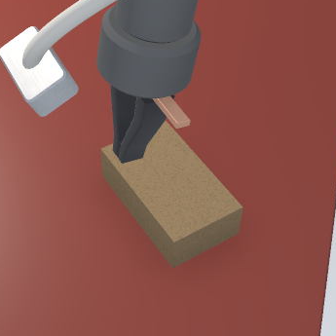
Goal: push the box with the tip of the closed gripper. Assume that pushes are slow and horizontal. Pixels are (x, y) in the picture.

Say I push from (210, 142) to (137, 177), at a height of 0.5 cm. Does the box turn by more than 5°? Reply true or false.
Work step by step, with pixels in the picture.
In the picture, it goes mostly left.
The center of mass is at (168, 190). Projected to the push's height, it's at (168, 200).
The push's line passes above the center of mass.
Pushing left, above the center of mass, turns it counterclockwise.
Answer: true
